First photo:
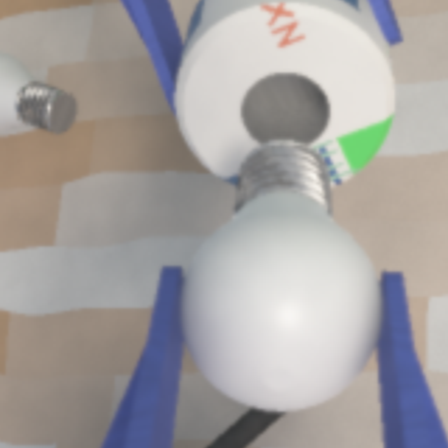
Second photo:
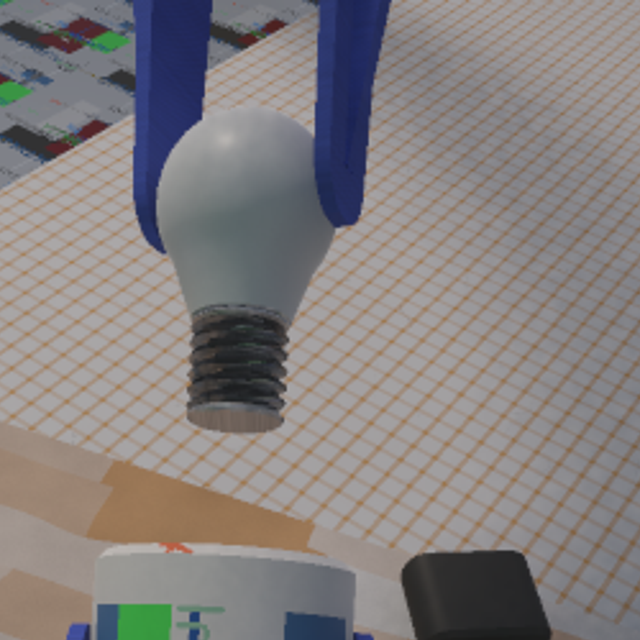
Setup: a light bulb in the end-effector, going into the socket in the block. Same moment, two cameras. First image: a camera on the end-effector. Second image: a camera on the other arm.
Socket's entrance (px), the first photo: [285, 112]
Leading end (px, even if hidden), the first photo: [284, 177]
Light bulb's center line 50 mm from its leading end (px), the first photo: [279, 373]
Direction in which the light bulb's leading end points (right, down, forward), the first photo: [0.04, -0.62, 0.78]
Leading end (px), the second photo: [234, 422]
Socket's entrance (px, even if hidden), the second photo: [226, 559]
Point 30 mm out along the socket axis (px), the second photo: [237, 381]
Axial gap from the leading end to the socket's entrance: 0.023 m
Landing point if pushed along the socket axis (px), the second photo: [226, 559]
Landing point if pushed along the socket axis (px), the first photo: [285, 112]
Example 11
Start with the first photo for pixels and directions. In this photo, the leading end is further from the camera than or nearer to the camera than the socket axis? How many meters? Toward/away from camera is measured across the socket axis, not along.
0.000 m
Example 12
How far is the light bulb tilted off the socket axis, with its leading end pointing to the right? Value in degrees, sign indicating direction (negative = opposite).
0
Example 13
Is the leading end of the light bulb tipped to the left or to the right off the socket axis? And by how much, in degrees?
0 degrees
